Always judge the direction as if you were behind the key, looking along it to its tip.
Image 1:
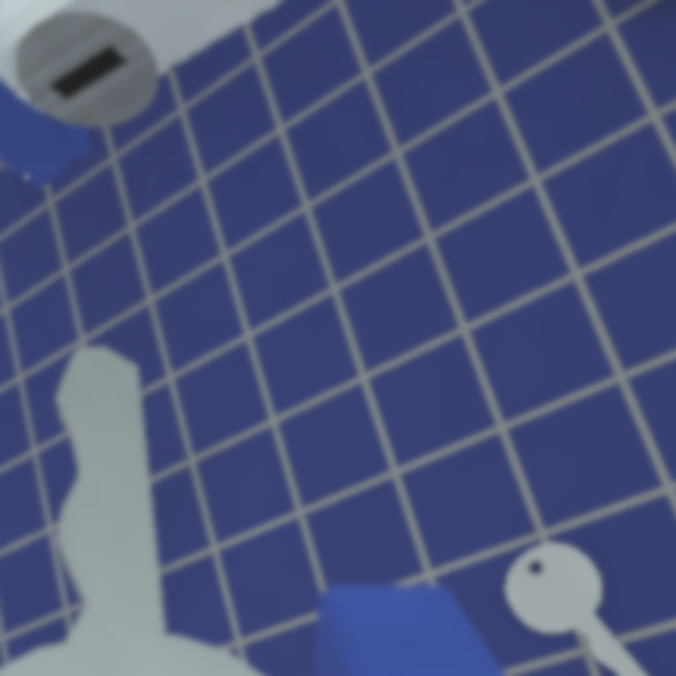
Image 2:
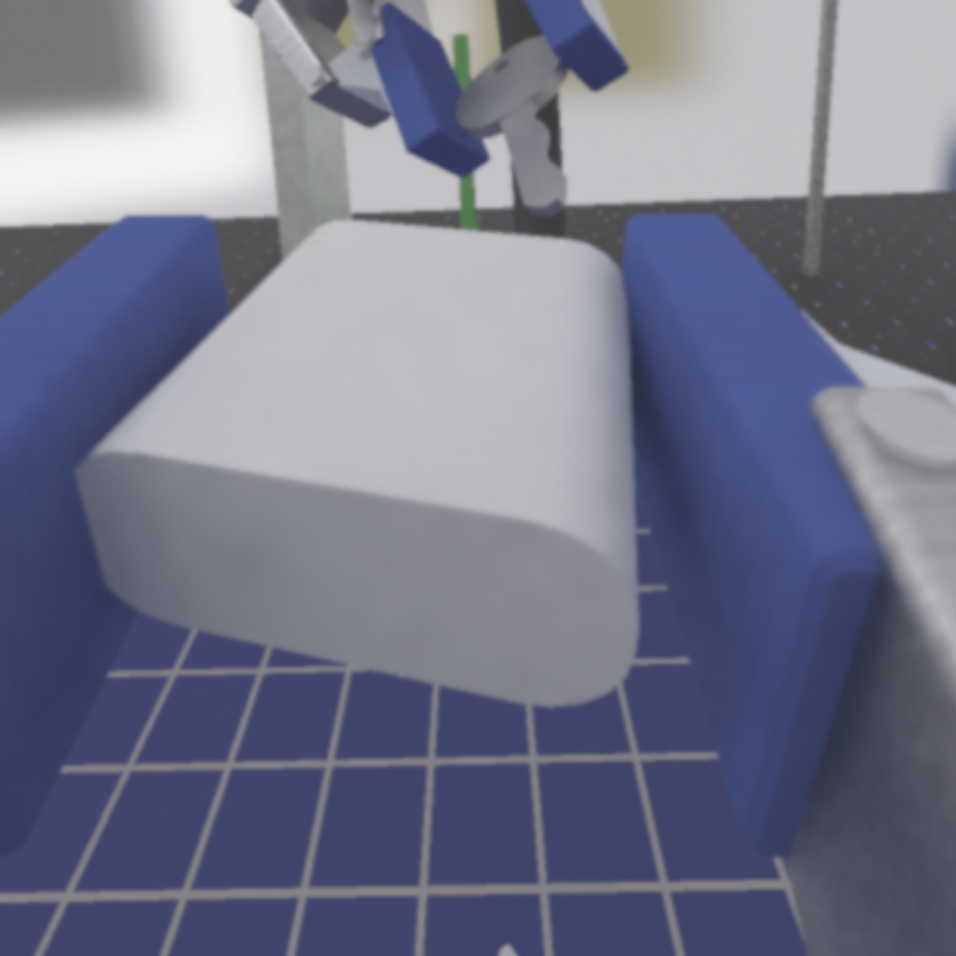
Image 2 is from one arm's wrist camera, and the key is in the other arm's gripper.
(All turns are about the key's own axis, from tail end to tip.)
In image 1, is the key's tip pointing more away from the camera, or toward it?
away
